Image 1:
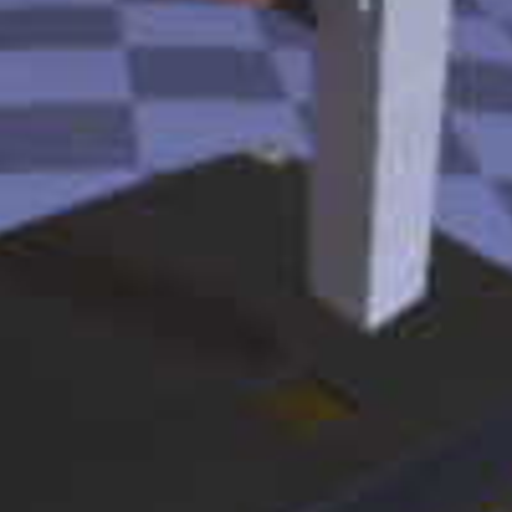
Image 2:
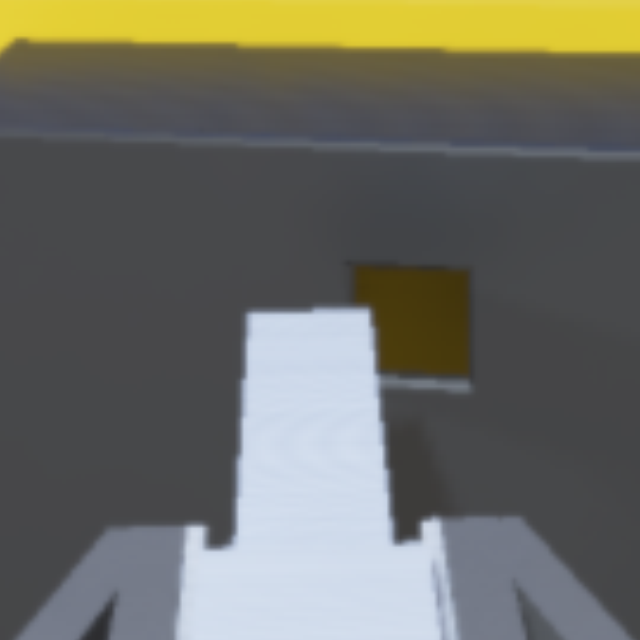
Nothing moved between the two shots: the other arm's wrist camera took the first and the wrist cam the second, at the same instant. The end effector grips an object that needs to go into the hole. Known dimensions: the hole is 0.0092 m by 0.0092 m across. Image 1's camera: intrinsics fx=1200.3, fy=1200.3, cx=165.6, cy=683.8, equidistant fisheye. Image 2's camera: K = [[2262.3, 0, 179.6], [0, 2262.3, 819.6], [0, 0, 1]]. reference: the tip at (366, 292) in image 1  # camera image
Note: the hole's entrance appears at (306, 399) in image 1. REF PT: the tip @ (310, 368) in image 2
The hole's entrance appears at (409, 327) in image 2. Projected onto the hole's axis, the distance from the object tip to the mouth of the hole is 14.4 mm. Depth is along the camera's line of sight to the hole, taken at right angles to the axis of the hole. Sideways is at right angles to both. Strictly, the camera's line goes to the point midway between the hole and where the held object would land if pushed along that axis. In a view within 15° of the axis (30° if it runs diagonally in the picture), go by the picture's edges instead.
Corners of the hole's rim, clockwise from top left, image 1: (249, 394), (306, 367), (363, 405), (306, 435)
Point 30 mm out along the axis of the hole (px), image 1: (336, 163)
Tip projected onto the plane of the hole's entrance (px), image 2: (354, 291)
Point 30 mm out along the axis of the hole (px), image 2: (318, 505)
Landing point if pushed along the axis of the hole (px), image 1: (349, 398)

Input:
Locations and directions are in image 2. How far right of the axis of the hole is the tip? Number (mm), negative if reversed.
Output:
-5.1

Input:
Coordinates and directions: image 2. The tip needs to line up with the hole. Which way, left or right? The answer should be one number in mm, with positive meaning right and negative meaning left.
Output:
+5.1
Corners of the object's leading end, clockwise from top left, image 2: (249, 312), (369, 308), (369, 423), (252, 427)

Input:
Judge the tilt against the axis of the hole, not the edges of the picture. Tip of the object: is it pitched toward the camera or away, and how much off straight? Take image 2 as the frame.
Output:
Away, 12°
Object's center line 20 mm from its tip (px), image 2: (312, 465)
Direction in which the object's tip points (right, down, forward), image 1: [0.09, 0.42, 0.90]
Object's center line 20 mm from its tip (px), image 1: (373, 150)

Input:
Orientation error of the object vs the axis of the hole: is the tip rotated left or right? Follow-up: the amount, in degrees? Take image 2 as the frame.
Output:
10° left
